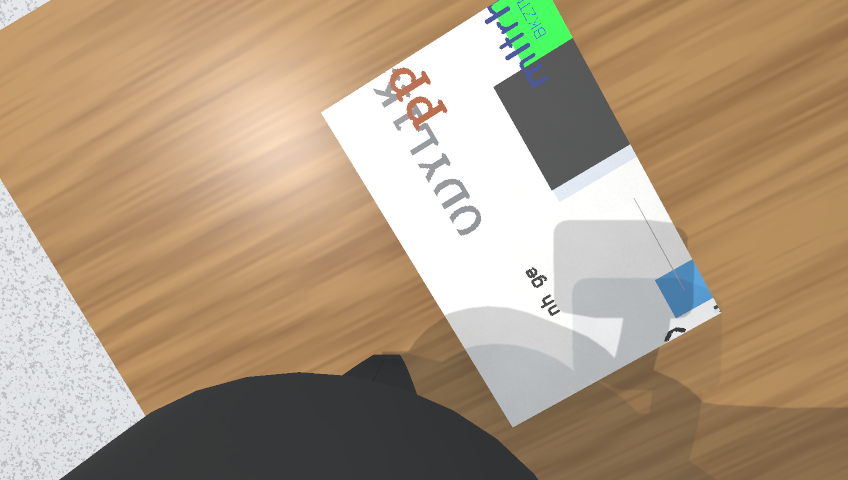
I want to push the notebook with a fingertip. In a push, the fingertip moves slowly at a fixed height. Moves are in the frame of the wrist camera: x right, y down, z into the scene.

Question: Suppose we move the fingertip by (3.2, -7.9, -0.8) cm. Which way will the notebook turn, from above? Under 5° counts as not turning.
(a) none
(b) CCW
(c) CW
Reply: c

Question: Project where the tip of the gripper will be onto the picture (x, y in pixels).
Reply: (470, 158)

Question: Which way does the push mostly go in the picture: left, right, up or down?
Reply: up

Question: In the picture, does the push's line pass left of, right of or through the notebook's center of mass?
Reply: Left of it

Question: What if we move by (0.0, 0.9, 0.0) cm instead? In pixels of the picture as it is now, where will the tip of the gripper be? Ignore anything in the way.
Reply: (387, 386)

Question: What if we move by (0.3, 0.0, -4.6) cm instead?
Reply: (381, 419)
